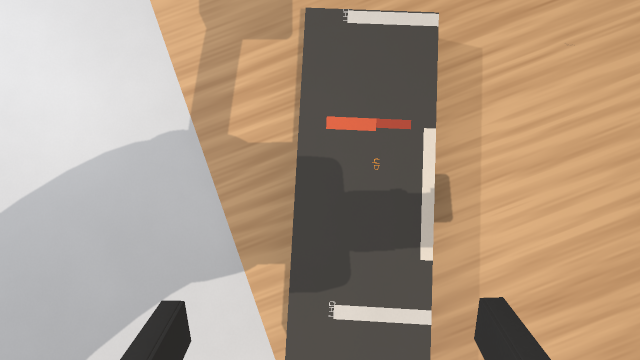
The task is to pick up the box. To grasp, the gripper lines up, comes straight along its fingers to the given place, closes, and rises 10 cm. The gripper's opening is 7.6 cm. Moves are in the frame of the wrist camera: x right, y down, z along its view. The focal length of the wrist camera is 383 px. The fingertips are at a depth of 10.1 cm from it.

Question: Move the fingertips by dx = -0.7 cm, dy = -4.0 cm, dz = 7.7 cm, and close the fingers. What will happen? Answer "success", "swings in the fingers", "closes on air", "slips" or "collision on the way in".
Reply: collision on the way in

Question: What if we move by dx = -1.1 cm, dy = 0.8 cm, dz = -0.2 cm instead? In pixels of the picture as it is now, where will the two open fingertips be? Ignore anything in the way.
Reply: (143, 355) and (435, 353)

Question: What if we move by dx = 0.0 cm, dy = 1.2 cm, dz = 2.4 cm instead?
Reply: (213, 330) and (446, 328)

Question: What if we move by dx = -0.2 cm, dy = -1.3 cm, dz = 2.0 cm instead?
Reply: (204, 256) and (444, 253)

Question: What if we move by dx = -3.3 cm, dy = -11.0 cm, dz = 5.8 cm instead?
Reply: (157, 5) and (339, 0)

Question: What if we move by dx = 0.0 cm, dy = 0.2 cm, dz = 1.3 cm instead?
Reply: (203, 309) and (458, 307)

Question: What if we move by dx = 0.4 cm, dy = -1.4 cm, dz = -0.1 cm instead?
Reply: (201, 267) and (491, 264)

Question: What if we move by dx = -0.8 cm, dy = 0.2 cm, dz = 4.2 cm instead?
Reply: (206, 284) and (409, 282)

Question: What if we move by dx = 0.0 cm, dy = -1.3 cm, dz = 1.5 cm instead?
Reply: (205, 260) and (455, 257)
